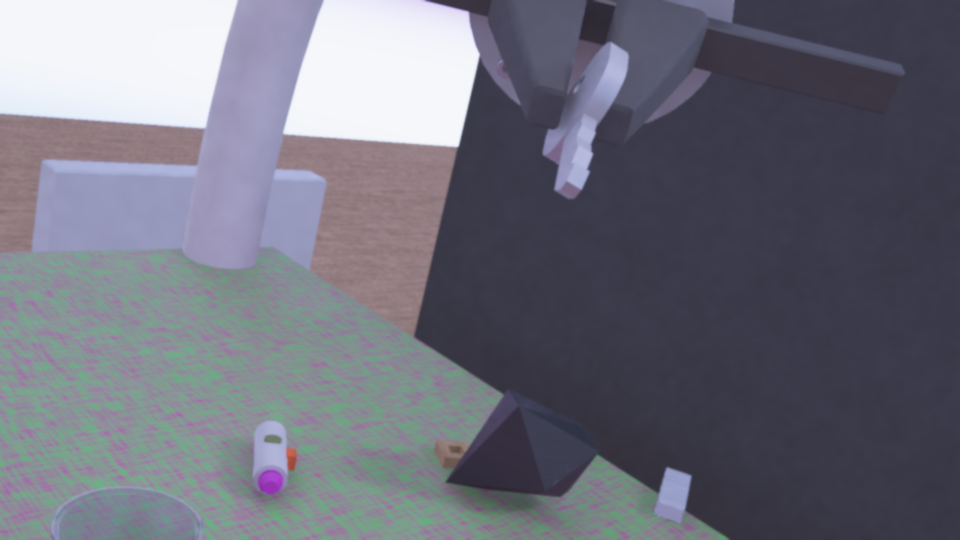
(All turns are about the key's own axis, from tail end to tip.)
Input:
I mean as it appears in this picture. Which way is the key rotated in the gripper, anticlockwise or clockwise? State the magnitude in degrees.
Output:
Clockwise, 19°

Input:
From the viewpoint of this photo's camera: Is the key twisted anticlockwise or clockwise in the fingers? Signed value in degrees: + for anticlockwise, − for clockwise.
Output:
-19

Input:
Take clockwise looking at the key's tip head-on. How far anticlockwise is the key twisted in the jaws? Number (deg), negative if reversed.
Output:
-19
